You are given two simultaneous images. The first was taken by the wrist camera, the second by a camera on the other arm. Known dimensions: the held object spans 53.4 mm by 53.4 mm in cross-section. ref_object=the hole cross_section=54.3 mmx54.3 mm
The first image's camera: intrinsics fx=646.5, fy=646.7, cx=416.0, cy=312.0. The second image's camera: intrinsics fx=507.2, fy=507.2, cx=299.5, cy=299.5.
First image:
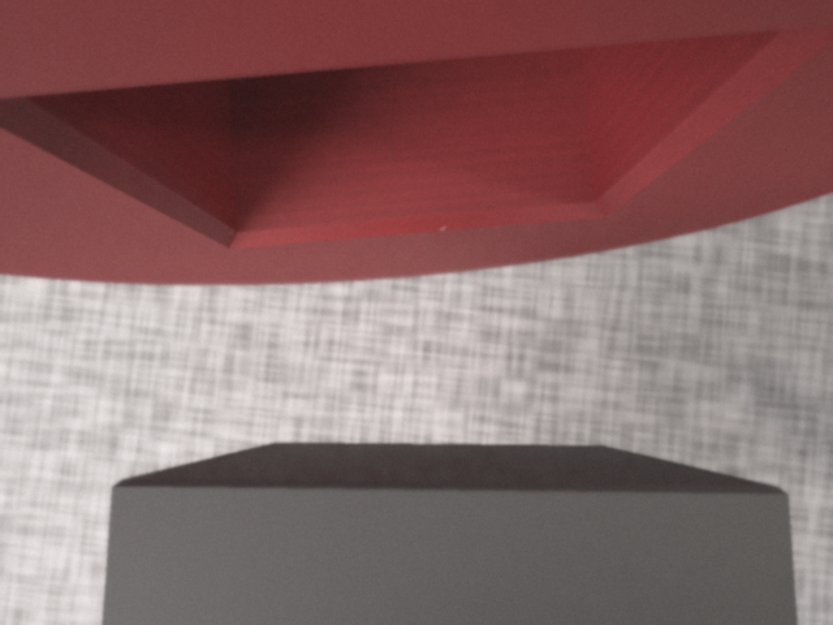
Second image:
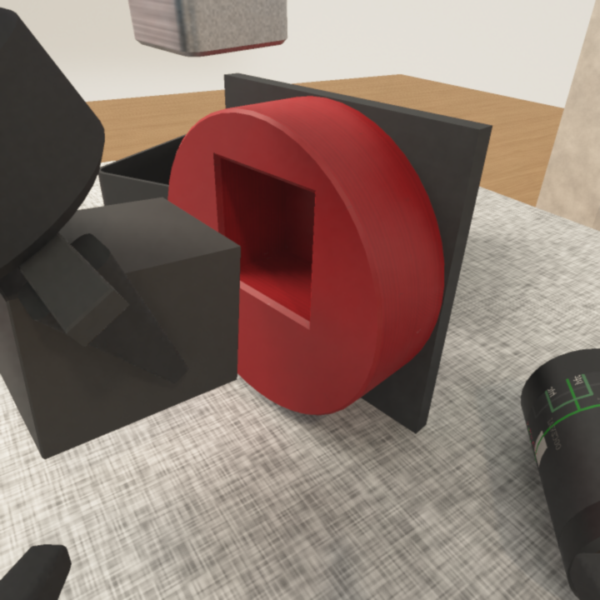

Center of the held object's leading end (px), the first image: x=441, y=456
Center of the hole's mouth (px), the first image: x=411, y=183
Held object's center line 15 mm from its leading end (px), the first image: x=440, y=587
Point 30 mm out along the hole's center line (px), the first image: x=434, y=460
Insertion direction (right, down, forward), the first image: [-0.08, -0.99, 0.07]
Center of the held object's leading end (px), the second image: x=200, y=286
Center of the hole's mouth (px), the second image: x=260, y=240
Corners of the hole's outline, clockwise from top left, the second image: x=216, y=158, x=311, y=194, x=306, y=323, x=223, y=274
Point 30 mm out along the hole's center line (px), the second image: x=199, y=263
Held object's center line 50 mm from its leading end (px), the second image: x=62, y=323
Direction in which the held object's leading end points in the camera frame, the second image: [0.77, -0.26, 0.59]
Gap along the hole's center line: 31 mm
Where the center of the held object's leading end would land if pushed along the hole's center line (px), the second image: x=262, y=260
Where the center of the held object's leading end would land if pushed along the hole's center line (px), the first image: x=420, y=201

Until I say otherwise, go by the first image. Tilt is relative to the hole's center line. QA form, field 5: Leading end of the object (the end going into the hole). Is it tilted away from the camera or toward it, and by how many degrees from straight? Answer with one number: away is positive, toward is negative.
4.4°

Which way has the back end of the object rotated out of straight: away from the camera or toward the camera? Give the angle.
Toward the camera, 4.4°

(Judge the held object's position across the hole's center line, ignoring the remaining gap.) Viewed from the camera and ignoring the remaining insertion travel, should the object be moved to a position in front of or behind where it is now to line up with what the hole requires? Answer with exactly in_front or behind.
in_front

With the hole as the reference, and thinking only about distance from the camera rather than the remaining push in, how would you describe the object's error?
Further from the camera than the target

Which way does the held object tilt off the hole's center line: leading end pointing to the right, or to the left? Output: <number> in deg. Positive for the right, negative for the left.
+5.0
